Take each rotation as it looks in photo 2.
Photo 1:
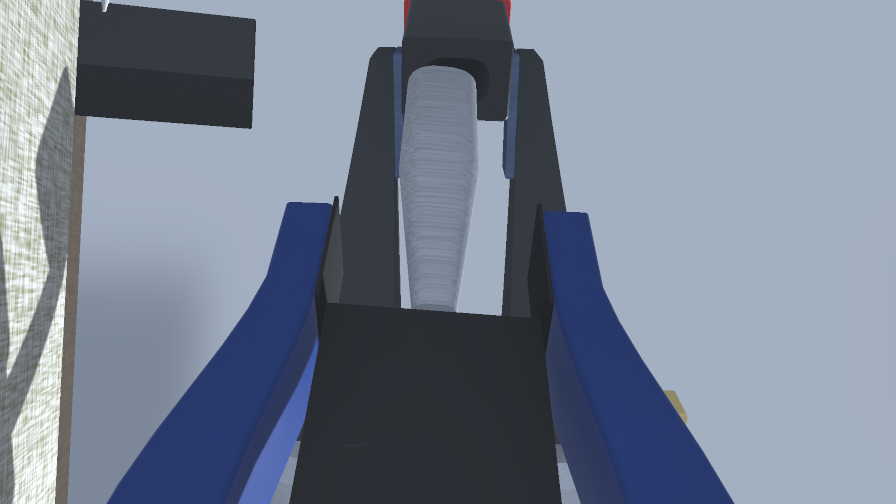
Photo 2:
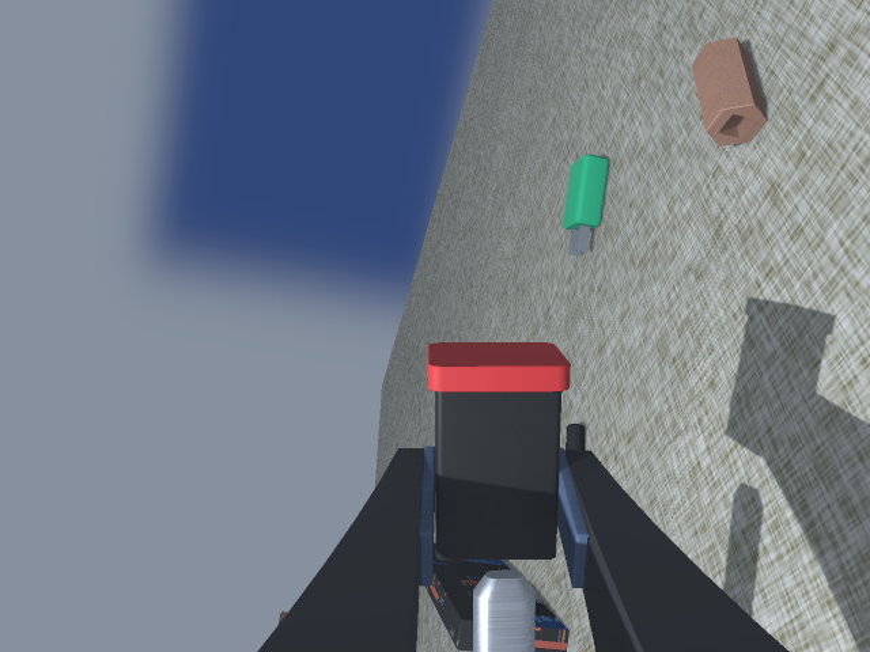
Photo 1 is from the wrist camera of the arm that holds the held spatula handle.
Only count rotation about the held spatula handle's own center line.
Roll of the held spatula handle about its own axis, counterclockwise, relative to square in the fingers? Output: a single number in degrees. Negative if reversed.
3
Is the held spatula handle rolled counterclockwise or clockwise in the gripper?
Counterclockwise
